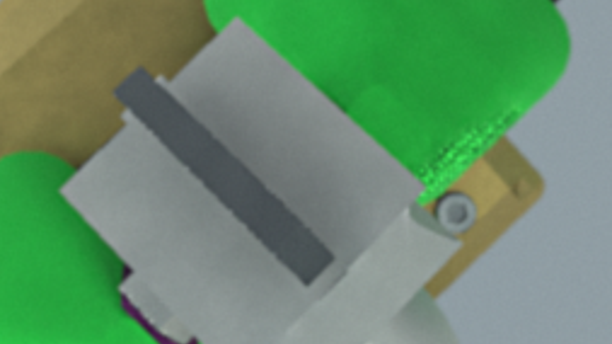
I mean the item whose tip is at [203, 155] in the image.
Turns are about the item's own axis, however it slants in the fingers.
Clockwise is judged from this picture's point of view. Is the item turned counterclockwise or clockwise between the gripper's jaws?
Counterclockwise
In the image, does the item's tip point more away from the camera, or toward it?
Toward
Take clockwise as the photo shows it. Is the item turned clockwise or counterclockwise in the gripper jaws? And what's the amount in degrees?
Counterclockwise, 2°
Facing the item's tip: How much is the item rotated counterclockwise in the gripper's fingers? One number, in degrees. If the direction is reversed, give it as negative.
2
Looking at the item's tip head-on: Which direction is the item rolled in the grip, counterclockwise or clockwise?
Counterclockwise
